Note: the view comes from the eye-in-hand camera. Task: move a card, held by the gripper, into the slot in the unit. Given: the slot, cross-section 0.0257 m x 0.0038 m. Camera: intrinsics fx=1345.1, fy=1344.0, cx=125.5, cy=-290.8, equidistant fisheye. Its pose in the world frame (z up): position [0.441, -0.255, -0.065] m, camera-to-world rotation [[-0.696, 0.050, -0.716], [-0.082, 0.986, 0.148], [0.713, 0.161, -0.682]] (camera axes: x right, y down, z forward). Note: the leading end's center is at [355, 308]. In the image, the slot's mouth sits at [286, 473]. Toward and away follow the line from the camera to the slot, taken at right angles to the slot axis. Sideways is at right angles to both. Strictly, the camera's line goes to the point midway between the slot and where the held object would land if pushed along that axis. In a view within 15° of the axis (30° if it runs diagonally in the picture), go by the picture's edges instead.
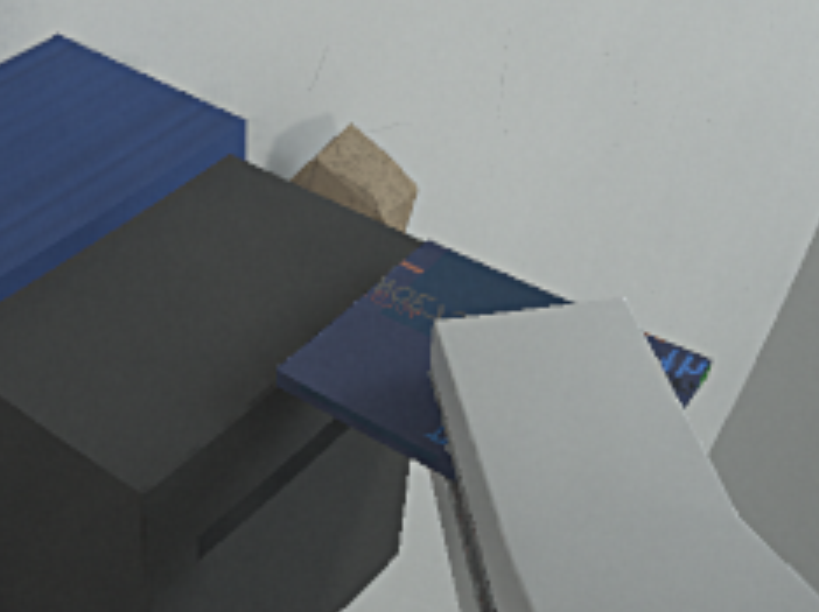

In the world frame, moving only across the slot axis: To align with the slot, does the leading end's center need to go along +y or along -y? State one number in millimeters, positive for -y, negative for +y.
-17.4
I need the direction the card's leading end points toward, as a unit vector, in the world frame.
[0.00, -0.01, -1.00]
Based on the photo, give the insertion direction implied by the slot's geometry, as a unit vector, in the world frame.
[0.00, 0.00, -1.00]
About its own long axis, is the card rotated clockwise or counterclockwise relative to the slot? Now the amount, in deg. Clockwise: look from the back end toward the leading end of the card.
0.0°
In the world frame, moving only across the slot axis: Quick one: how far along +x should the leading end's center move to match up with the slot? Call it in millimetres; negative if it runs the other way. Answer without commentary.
6.5
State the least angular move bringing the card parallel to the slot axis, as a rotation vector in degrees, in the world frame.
[1, 0, 0]
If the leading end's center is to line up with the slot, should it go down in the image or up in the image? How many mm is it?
Down, 17.4 mm
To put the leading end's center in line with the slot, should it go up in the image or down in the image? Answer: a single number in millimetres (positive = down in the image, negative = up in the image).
17.4
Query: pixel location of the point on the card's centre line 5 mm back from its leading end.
[398, 329]
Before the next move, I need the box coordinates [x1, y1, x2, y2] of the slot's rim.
[197, 389, 366, 561]
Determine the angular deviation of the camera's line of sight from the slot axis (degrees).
66.2°
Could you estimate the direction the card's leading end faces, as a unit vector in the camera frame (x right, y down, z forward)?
[-0.71, -0.17, 0.68]
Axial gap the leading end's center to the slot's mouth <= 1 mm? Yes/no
Yes
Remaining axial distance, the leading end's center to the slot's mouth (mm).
0.2 mm
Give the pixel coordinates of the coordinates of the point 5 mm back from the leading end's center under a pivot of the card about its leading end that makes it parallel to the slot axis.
[398, 329]
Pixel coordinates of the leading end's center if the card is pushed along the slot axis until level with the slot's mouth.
[353, 307]
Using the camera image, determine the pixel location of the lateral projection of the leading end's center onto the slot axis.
[288, 474]
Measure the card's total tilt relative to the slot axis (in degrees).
0.8°
